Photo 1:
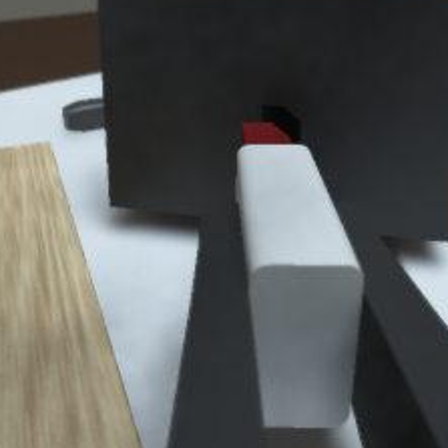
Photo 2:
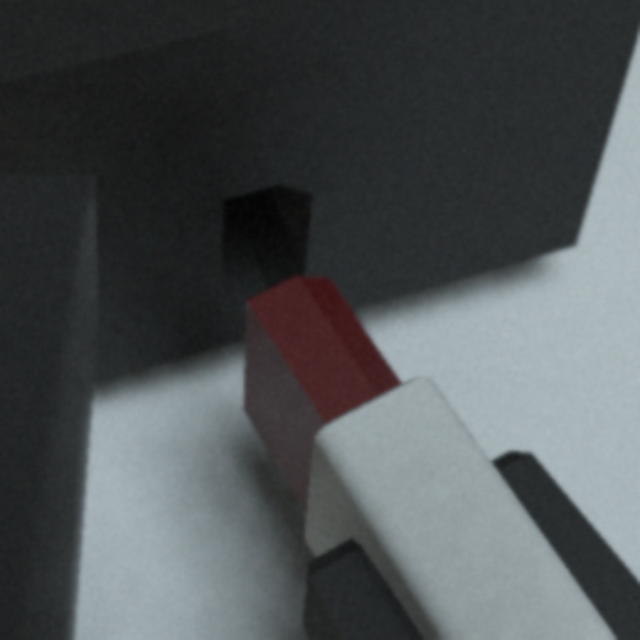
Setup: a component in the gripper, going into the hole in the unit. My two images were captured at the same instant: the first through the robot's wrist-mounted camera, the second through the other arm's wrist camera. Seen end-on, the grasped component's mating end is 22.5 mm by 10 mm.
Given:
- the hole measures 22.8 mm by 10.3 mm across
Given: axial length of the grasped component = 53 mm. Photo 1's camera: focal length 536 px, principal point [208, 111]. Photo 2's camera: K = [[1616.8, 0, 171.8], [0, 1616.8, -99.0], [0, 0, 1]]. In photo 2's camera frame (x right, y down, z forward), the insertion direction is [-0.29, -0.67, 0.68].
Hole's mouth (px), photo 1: [276, 152]
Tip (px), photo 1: [264, 170]
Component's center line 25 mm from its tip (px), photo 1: [277, 232]
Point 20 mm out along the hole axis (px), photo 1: [268, 189]
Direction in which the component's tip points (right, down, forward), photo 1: [0.01, -0.32, 0.95]
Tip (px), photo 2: [284, 335]
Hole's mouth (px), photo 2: [265, 246]
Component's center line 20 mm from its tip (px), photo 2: [388, 495]
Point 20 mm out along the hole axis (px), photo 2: [330, 405]
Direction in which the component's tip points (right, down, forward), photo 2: [-0.47, -0.62, 0.63]
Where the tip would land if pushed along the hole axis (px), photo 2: [250, 251]
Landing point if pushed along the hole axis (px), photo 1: [269, 151]
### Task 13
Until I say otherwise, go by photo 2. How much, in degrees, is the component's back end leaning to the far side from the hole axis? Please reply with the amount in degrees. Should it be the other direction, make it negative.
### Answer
+3
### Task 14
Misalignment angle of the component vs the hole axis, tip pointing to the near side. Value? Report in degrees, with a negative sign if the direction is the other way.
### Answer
+3
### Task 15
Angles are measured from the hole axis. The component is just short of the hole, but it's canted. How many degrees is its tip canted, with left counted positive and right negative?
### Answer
+11°
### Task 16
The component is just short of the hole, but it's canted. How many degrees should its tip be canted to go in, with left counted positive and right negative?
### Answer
-11°
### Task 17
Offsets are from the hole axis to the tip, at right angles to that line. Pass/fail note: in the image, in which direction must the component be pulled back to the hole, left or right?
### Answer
Right
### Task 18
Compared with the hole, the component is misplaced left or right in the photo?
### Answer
Left
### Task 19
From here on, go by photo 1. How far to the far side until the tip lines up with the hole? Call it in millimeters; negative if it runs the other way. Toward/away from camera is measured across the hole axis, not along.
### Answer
-0.3
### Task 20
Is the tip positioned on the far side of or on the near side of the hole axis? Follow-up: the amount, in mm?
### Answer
0.3 mm to the far side
